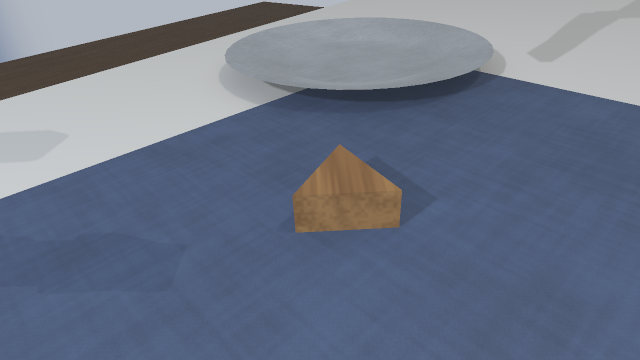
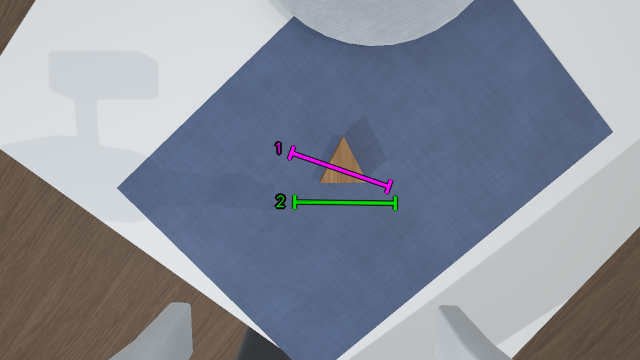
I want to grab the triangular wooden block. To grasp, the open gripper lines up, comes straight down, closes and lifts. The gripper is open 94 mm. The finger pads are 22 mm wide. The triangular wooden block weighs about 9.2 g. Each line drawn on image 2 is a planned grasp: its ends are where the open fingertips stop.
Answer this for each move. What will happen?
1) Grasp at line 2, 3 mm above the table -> The fingers miss it, and close on air.
